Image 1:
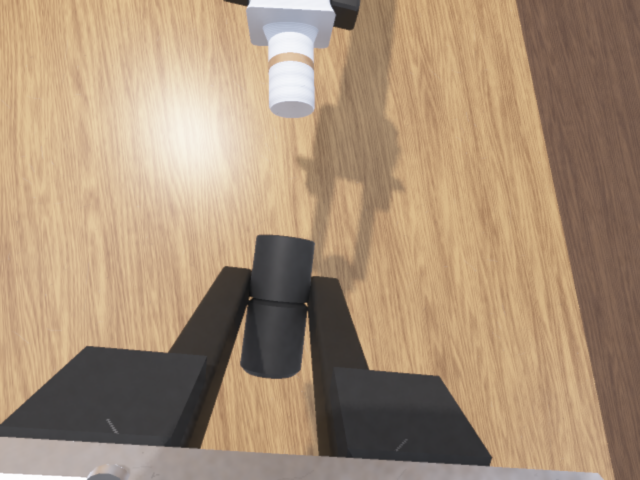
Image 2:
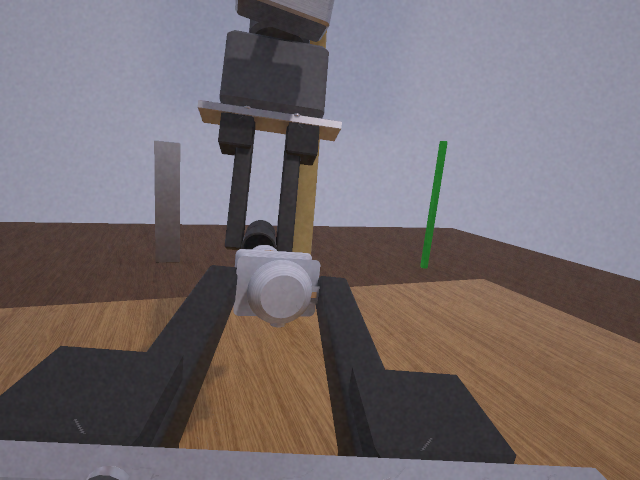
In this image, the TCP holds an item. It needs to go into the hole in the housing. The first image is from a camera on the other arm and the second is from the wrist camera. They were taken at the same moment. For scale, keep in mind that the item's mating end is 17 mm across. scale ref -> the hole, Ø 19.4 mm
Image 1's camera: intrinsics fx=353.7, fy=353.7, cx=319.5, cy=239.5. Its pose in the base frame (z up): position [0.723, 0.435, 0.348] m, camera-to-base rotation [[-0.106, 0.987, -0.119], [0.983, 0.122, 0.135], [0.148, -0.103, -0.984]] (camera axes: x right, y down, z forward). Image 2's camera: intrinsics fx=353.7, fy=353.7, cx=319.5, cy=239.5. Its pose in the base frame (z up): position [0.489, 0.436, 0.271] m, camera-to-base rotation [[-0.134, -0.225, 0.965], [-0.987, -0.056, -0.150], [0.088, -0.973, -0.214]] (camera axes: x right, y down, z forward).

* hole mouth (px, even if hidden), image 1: [285, 239]
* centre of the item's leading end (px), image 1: [292, 110]
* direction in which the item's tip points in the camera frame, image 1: [0.02, 1.00, -0.04]
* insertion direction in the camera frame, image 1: [-0.11, 0.99, -0.11]
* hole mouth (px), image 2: [258, 249]
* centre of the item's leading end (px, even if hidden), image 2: [263, 261]
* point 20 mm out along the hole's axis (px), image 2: [257, 257]
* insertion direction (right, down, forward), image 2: [-0.13, -0.22, 0.97]
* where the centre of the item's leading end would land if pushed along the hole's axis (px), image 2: [265, 240]
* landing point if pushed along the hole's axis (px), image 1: [276, 236]
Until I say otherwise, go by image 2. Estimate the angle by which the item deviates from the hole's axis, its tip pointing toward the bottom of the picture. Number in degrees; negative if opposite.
2
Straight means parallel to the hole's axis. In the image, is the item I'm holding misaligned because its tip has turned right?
No
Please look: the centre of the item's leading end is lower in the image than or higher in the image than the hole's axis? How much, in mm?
higher, 5.6 mm
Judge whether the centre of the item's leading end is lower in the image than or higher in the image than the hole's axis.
higher
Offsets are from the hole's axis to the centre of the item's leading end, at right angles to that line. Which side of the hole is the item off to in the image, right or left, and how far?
Right, 4.2 mm
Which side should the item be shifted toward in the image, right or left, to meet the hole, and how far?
Left, 4.2 mm
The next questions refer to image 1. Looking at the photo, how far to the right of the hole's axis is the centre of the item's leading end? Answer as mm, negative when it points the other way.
-3.5
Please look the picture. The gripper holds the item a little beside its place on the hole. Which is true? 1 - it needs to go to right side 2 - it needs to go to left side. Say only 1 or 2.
1
